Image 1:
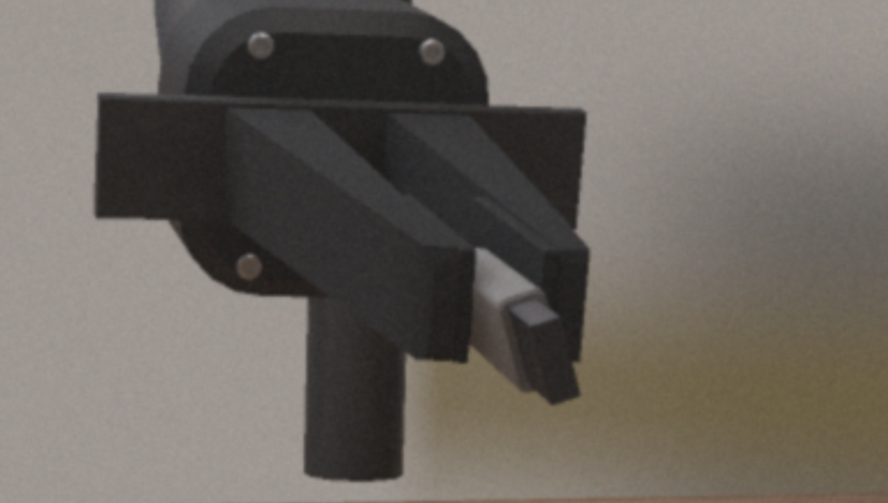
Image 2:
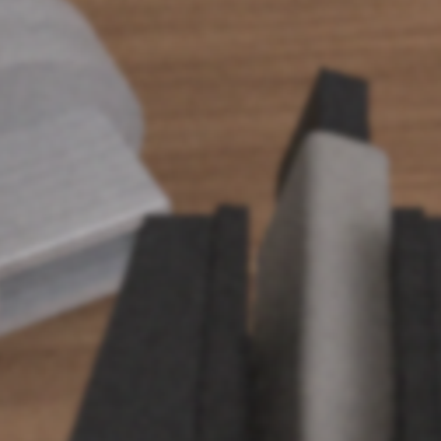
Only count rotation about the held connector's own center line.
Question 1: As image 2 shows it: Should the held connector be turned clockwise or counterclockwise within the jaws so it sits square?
Counterclockwise

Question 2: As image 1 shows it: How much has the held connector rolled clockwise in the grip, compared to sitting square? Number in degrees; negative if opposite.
-19.0

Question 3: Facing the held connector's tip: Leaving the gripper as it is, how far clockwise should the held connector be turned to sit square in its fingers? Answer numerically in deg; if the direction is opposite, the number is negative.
+19.0

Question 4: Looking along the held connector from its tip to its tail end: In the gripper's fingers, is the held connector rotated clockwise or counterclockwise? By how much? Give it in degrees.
Counterclockwise, 19.0°
